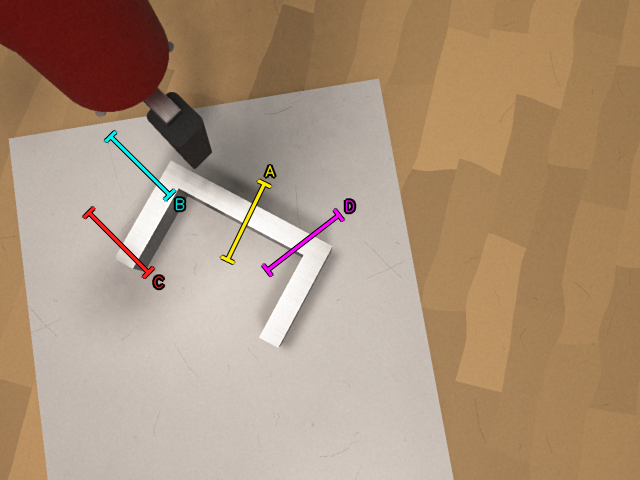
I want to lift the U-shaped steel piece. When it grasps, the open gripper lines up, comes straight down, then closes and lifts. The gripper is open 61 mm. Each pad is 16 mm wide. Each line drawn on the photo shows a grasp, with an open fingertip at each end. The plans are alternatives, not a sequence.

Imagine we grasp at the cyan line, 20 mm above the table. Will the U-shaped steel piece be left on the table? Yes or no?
Yes

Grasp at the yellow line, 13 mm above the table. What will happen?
It's held firmly, and lifts cleanly.
